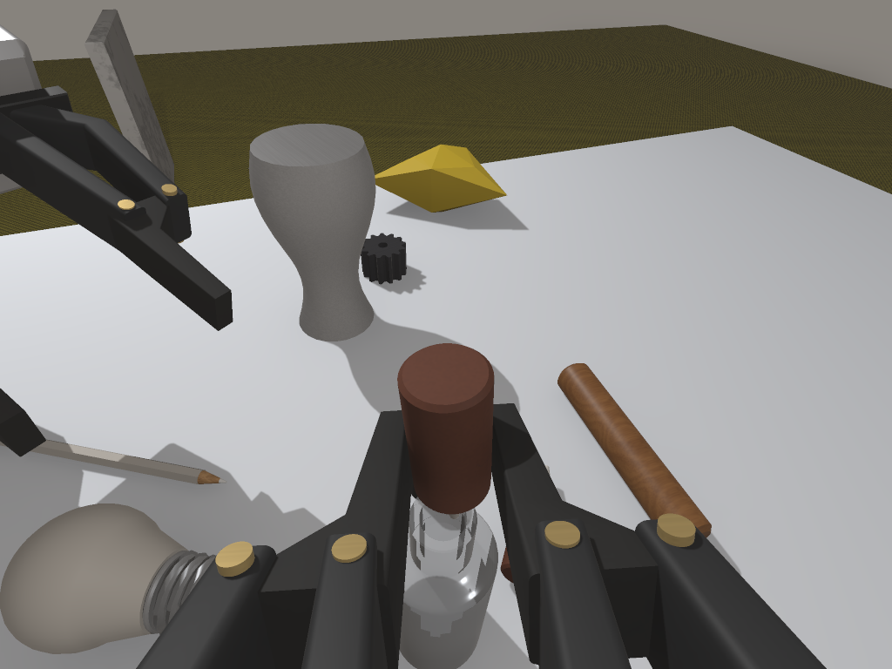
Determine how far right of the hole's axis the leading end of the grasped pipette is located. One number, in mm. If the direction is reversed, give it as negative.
2.8
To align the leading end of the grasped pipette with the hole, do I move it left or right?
Left
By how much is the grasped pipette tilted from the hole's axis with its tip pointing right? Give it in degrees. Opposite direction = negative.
4.5
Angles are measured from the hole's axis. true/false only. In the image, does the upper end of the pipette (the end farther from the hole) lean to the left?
true
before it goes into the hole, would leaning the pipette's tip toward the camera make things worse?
yes
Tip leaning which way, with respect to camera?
Toward the camera.
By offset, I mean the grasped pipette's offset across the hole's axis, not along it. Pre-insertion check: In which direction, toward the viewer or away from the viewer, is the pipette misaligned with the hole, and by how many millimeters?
Away from the viewer, 0.8 mm
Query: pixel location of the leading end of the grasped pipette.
[454, 514]
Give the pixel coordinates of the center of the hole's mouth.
[443, 517]
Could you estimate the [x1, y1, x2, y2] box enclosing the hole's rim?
[419, 495, 466, 541]
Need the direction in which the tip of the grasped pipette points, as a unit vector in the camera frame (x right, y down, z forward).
[0.04, 0.76, 0.65]
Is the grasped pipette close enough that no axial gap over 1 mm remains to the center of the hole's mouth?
Yes
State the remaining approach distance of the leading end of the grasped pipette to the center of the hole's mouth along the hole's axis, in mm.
0.3 mm
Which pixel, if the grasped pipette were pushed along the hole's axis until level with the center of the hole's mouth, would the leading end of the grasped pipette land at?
[454, 515]
